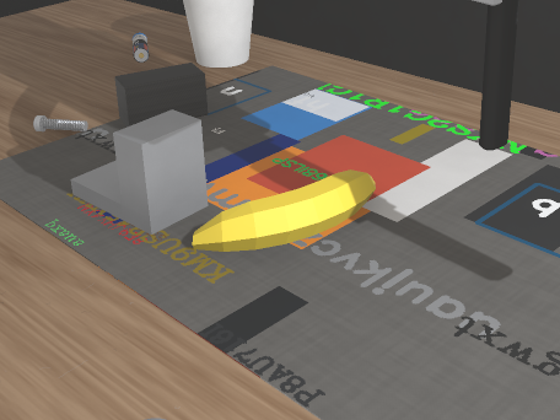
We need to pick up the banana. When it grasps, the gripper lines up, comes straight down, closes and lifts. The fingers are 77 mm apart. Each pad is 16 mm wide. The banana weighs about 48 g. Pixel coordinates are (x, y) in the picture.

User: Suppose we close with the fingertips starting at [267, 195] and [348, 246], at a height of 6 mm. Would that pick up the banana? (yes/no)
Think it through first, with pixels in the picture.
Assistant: Way in: clear.
The fingers overlap it by 18 mm from their tips.
Width at the pads: 28 mm
Once gripped, the pads press on it about 5° from head-on.
Weight: about 48 g
Center of mass: [300, 210], 5 mm horizontally from the middle of where it's gripped
The pads can hold that.
Answer: yes
